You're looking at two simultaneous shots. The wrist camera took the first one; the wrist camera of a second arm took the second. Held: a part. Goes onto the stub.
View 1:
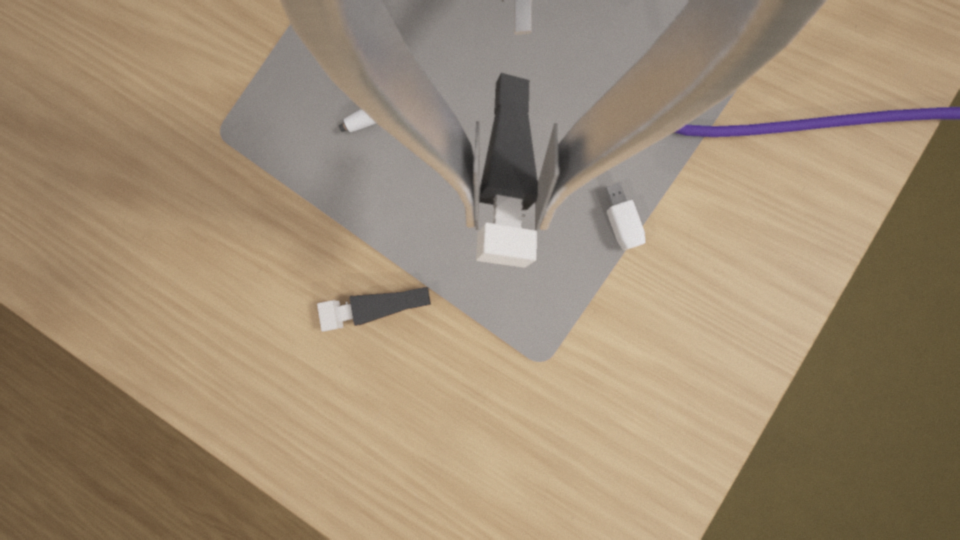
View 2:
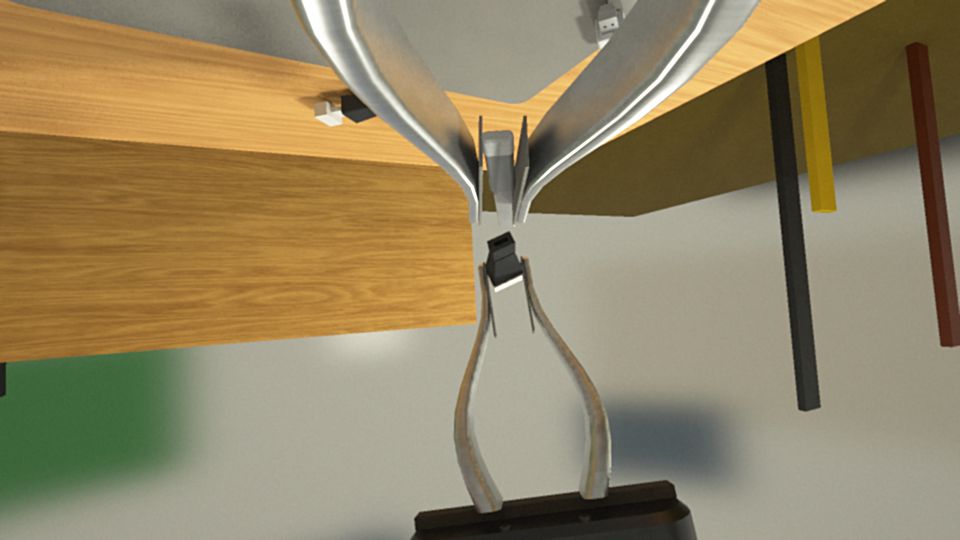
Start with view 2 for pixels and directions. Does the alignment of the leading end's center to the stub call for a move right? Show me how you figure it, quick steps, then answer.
Leading end at (501, 241), stub at (507, 224)
Gap along the axis ≈ 20.8 mm
Pushed straight on, it lands at (498, 224)
Its miss has a component of 9.0 px left
Scale that way ≈ 2.6 px/mm
Offset = 9.0 / 2.6 = 3.5 mm
Final answer: Yes
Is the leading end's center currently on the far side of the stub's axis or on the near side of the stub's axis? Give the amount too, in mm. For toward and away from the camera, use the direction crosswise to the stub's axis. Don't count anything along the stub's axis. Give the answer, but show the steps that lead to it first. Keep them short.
View 2: leading end at (501, 241), stub at (507, 224)
View 1: leading end at (512, 81), stub at (522, 32)
Let g be the gap along the axis, d the offset away from view 2's camera, and s the offset to the right in view 2
s ≈ -3.5 mm
In view 2 it looks 6.8 mm out along the axis: 0.36 g - 0.93 d - 0.03 s = 6.8
In view 1 it looks 15.1 mm out along the axis: 0.71 g + 0.71 d + 0.05 s = 15.1
Solving: g = 20.7 mm, d = 0.8 mm
Final answer: 0.8 mm to the far side
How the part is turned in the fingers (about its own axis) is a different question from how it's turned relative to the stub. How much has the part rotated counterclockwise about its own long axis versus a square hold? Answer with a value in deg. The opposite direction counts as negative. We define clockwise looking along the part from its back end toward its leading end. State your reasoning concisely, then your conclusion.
Across its leading end, its midline runs from (489, 247) to (512, 236)
Square in the fingers, that would run from (488, 243) to (513, 239)
So it's rolled about 17° clockwise
Final answer: -17
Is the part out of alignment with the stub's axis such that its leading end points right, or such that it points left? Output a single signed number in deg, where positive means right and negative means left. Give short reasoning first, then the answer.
Leading end at (501, 241)
50 mm back along its center line: (504, 271)
If it were straight, that would be at (506, 271)
The difference has a component of 1.8 px left
At about 1.84 px/mm, that's 1.8 / 1.84 = 1.0 mm
Its back end leans asin(1.0 / 50) = 1° that way, so its leading end points right
Final answer: 1
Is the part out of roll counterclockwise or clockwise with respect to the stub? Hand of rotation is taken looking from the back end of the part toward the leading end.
Clockwise
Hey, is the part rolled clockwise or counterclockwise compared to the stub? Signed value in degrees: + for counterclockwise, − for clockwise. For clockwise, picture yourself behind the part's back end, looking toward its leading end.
-24
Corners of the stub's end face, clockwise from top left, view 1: (514, 31), (531, 30), (531, 33), (514, 34)
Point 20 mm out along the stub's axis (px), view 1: (522, 77)
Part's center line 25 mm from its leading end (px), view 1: (510, 142)
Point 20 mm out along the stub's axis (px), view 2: (509, 241)
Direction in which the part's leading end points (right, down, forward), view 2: [-0.08, -0.26, -0.96]
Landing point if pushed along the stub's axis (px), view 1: (513, 34)
